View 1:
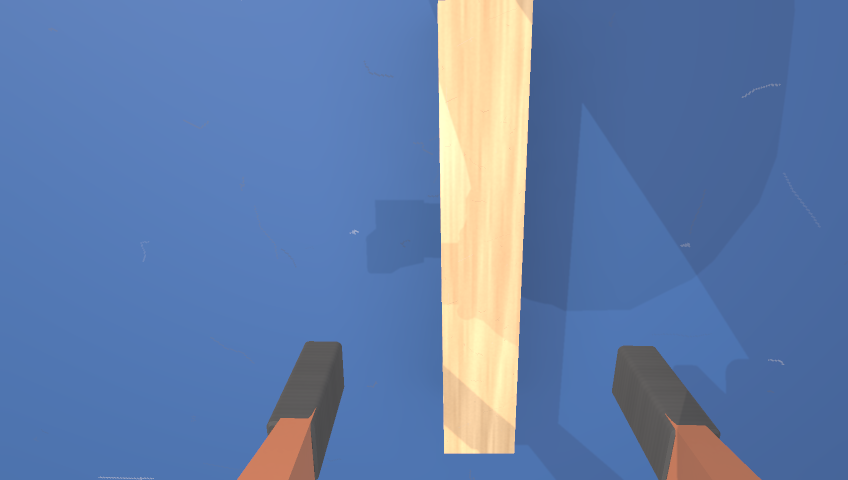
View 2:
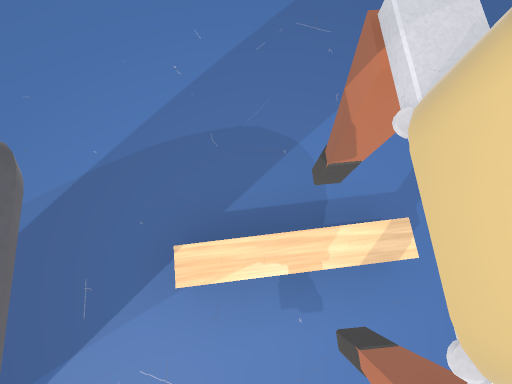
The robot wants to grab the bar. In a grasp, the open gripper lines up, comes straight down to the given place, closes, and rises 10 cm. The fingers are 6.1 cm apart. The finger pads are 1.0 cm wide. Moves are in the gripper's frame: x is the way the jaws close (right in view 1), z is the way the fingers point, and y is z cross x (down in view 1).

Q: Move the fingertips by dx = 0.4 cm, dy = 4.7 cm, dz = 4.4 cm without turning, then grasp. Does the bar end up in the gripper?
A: Yes.

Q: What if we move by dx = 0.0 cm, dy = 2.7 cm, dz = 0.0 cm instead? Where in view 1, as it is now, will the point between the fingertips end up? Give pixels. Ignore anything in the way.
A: (473, 462)

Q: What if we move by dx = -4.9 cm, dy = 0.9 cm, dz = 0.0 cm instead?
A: (266, 396)

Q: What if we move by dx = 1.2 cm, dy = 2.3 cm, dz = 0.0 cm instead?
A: (526, 451)

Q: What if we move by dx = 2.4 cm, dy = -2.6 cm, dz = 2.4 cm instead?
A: (567, 226)

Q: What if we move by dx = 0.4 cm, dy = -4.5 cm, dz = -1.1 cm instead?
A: (513, 182)

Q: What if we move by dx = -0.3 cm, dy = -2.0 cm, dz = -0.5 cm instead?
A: (470, 296)

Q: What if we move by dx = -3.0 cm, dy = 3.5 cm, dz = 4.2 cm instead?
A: (373, 386)

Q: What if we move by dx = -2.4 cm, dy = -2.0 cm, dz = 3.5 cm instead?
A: (383, 231)
